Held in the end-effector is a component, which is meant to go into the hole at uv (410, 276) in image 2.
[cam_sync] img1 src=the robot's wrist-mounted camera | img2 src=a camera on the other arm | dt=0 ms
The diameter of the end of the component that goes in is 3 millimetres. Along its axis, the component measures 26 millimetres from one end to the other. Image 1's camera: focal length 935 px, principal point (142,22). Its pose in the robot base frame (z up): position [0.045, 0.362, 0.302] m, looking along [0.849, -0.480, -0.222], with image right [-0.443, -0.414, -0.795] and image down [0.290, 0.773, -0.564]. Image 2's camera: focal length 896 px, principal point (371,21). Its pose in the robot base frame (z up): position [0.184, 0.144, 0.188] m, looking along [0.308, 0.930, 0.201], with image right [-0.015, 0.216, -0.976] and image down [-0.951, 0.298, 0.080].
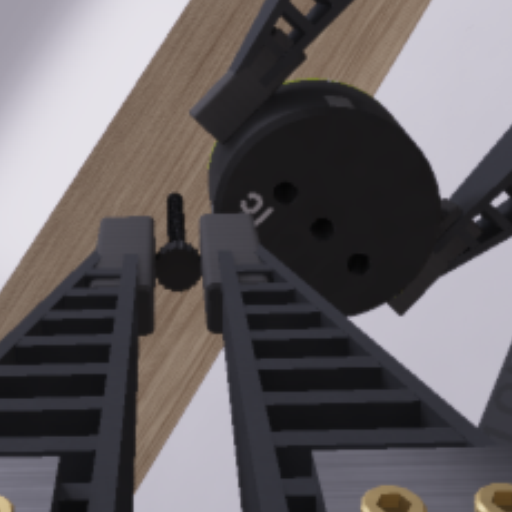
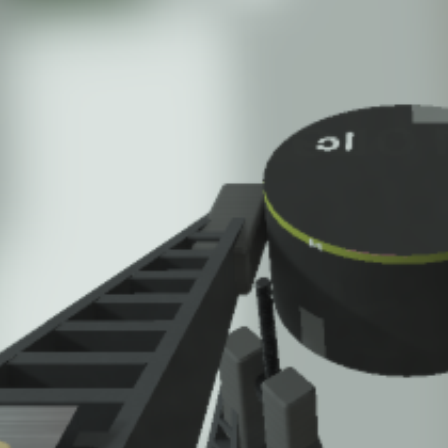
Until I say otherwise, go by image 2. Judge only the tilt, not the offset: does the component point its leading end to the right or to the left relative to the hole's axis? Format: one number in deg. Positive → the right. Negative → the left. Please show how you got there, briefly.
Leading end at (262,281)
20 mm back along its center line: (272,367)
If it were straight, that would be at (270,368)
The difference has a component of 1.7 px to the right
At about 5.29 px/mm, that's 1.7 / 5.29 = 0.3 mm
Its tail end leans asin(0.3 / 20) = 1° that way, so its leading end points to the left
Final answer: -1
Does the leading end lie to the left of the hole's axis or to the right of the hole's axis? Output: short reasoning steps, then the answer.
Leading end at (262,281), hole at (410,276)
Gap along the axis ≈ 10.8 mm
Pushed straight in, it lands at (258,232)
Its miss has a component of 149.8 px to the left
Scale that way ≈ 5.88 px/mm
Offset = 149.8 / 5.88 = 25.5 mm
Final answer: Left
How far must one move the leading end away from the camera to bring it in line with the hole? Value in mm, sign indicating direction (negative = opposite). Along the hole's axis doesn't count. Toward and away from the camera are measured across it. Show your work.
Image 2: leading end at (262,281), hole at (410,276)
Image 1: leading end at (174,199), hole at (322,229)
Let g be the gap along the axis, d the offset away from image 2's camera, and s the offset to the right in image 2
s ≈ -25.5 mm
In image 2 it looks 1.0 mm out along the axis: 0.79 g - 0.61 d - 0.06 s = 1.0
In image 1 it looks -21.7 mm across the axis (right is positive): -0.96 d + 0.29 s = -21.7
Solving: g = 10.8 mm, d = 14.9 mm
Final answer: -14.9
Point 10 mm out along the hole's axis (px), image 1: (332,252)
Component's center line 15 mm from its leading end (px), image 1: (176,237)
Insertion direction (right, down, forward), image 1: [0.02, -0.19, 0.98]
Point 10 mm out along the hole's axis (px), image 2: (411,325)
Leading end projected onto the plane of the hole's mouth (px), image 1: (173,177)
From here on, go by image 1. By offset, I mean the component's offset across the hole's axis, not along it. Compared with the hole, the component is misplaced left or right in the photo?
Left
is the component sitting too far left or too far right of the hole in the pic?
too far left
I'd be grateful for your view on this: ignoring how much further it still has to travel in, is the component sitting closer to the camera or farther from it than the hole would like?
closer
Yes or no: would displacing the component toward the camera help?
No
